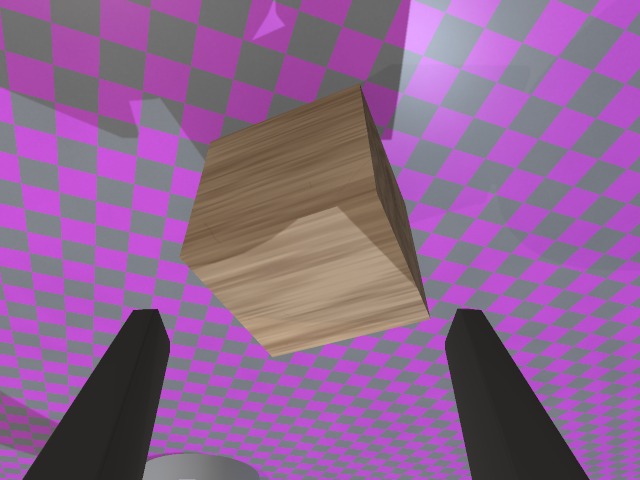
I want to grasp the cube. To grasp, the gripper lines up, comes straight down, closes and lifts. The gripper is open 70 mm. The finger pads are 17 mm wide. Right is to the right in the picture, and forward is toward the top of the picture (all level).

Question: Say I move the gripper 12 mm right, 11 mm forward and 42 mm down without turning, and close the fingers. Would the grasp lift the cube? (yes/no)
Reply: no

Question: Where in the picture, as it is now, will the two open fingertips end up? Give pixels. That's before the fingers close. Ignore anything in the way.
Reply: (227, 181) and (467, 182)

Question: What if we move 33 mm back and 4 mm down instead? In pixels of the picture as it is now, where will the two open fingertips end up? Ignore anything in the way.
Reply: (193, 378) and (426, 377)

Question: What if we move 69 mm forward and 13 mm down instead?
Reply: (80, 6) and (517, 12)

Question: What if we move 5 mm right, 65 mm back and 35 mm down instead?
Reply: (236, 344) and (413, 344)

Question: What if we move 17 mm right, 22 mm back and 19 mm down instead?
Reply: (250, 314) and (477, 314)

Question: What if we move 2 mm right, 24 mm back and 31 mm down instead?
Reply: (209, 288) and (422, 288)

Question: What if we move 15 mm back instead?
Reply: (177, 358) and (440, 357)

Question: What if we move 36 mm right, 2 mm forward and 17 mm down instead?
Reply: (312, 265) and (571, 265)
